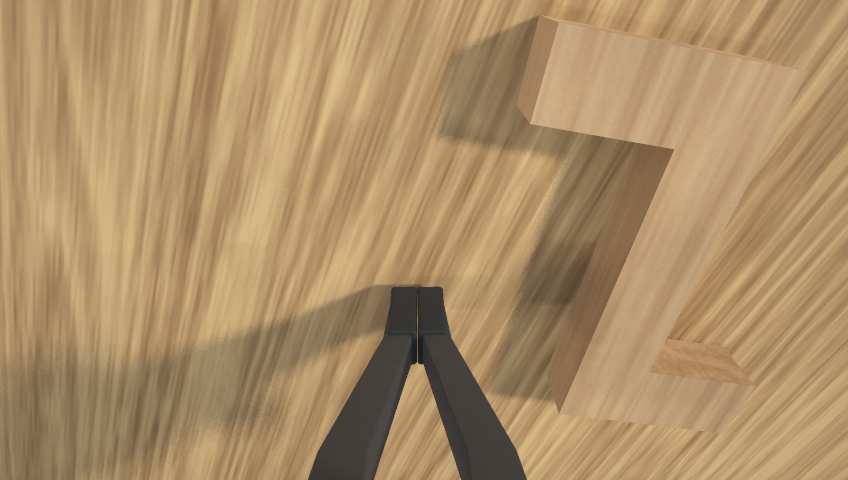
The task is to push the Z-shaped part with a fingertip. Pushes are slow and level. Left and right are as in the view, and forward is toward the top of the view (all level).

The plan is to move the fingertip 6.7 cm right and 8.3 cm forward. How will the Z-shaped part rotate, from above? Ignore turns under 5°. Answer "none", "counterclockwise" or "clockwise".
clockwise

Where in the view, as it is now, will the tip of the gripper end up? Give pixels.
[669, 41]
